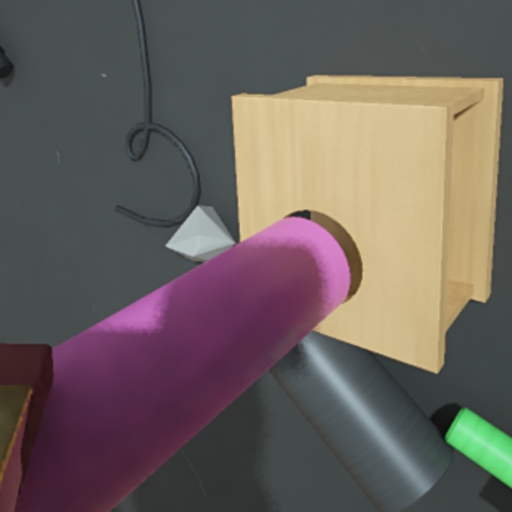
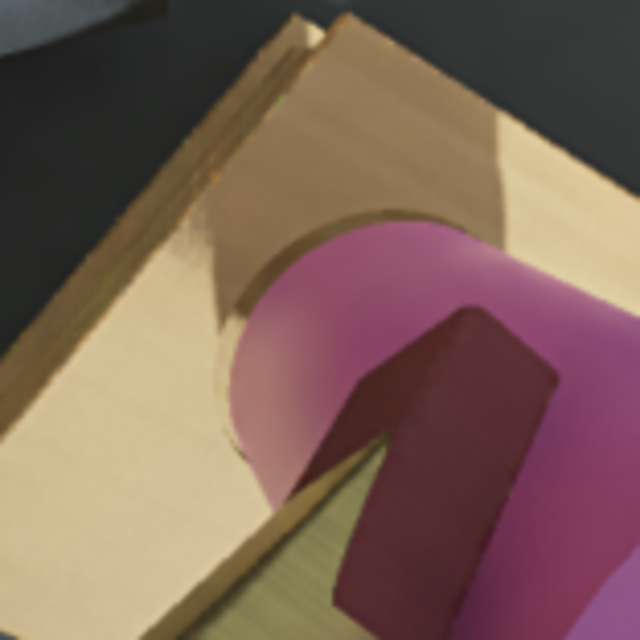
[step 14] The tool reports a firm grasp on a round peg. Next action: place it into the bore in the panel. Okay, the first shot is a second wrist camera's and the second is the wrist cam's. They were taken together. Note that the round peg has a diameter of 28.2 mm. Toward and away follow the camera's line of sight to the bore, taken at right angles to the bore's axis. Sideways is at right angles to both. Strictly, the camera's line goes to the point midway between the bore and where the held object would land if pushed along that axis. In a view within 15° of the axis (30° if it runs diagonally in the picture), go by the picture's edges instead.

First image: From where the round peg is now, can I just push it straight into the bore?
Yes. It's lined up and straight, so slide it straight in.
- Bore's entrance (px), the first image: (314, 258)
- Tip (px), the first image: (302, 265)
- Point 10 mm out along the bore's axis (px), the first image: (296, 271)
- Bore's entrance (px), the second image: (371, 350)
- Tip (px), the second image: (385, 361)
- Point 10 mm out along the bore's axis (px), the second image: (388, 366)
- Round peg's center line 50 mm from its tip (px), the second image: (502, 471)
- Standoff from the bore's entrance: 0.0065 m
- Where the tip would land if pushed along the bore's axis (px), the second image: (375, 351)
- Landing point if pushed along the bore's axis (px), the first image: (314, 257)

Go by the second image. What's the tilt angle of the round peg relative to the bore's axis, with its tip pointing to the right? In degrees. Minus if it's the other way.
0
